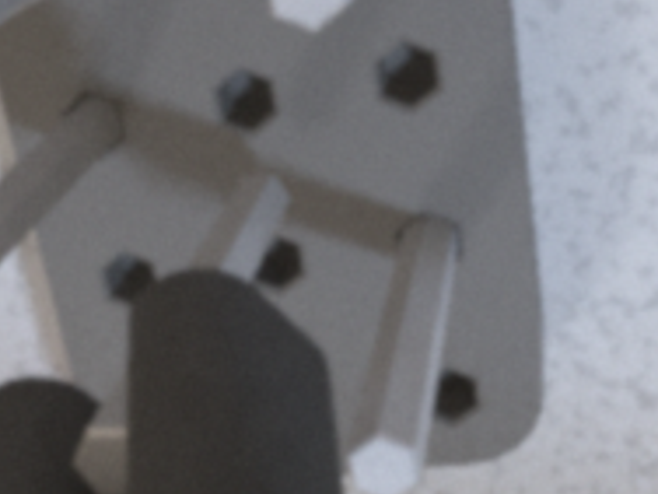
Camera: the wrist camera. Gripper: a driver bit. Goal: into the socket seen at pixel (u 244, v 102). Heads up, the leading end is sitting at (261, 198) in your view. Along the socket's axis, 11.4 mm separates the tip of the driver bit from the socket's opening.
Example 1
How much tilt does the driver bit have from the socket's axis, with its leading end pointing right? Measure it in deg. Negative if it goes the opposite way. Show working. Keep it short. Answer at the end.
Leading end at (261, 198)
50 mm back along its center line: (181, 344)
If it were straight, that would be at (181, 344)
The difference has a component of 0.0 px right
At about 9.17 px/mm, that's 0.0 / 9.17 = 0.0 mm
Its rear end leans asin(0.0 / 50) = 0° that way
So: 0
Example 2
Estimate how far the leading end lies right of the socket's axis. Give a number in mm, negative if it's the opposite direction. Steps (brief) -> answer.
Leading end at (261, 198), socket at (244, 102)
Gap along the axis ≈ 11.4 mm
Pushed straight in, it lands at (275, 173)
Its miss has a component of 33.0 px right
Scale that way ≈ 6.96 px/mm
Offset = 33.0 / 6.96 = 4.7 mm
So: 4.7
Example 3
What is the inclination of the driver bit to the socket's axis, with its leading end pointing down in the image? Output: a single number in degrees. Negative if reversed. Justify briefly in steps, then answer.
Leading end at (261, 198)
50 mm back along its center line: (181, 344)
If it were straight, that would be at (181, 344)
The difference has a component of 0.0 px down in the image
At about 8.57 px/mm, that's 0.0 / 8.57 = 0.0 mm
Its rear end leans asin(0.0 / 50) = 0° that way
So: 0
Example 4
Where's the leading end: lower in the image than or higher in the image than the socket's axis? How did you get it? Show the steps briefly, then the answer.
Leading end at (261, 198), socket at (244, 102)
Gap along the axis ≈ 11.4 mm
Pushed straight in, it lands at (275, 173)
Its miss has a component of 69.4 px down in the image
Scale that way ≈ 6.94 px/mm
Offset = 69.4 / 6.94 = 10.0 mm
So: Lower
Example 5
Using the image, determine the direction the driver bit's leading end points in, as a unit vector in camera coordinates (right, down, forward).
[0.24, -0.47, 0.85]
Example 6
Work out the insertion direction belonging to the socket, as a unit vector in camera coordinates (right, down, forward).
[0.24, -0.47, 0.85]
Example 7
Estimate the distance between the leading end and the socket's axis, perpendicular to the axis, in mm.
11.1 mm
